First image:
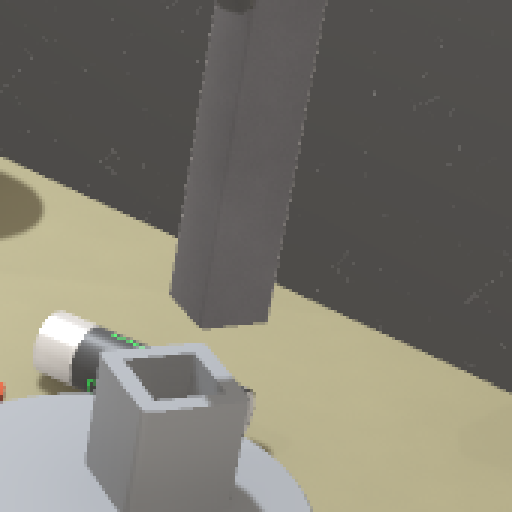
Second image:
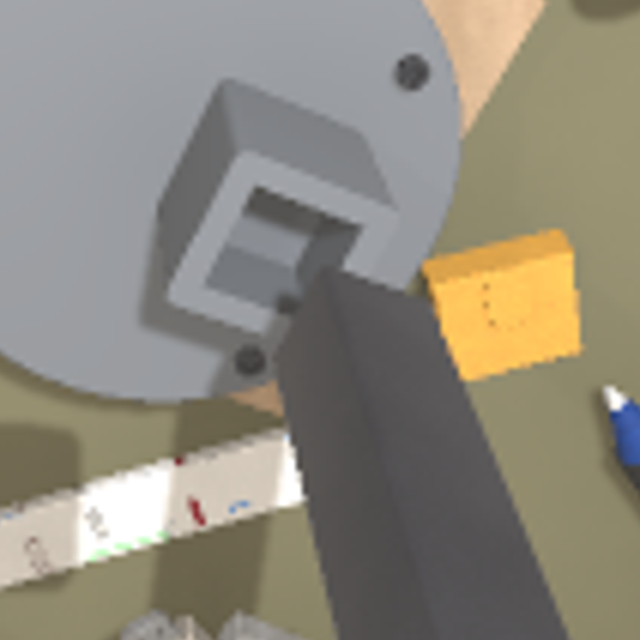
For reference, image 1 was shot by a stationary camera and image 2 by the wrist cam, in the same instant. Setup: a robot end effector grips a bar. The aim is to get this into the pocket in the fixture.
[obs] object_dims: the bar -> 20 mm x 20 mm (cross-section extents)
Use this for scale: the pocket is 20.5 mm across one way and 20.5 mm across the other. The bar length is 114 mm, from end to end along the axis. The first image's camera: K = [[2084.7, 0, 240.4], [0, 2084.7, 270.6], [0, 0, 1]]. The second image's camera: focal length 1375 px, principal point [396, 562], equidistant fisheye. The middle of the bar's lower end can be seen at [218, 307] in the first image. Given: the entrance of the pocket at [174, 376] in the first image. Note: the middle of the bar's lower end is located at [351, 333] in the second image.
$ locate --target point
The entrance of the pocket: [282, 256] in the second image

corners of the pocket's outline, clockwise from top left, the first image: [123, 359], [194, 353], [226, 392], [154, 400]
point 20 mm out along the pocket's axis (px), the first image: [185, 308]
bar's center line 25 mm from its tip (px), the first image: [232, 220]
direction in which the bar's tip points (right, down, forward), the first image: [-0.15, 0.88, 0.44]
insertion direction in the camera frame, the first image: [-0.15, 0.88, 0.44]
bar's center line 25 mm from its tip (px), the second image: [380, 424]
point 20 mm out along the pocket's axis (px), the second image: [299, 317]
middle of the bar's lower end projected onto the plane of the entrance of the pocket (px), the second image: [332, 274]
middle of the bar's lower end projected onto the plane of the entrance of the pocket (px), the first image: [206, 372]
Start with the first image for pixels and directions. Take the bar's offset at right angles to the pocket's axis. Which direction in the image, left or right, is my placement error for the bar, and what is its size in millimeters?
Right, 8 mm
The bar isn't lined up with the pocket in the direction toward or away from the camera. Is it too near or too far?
Too far
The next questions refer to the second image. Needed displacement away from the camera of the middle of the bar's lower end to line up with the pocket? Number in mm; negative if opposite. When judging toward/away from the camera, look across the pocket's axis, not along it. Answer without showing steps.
-6
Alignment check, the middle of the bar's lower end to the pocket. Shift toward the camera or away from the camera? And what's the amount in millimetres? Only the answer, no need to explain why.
toward, 6 mm
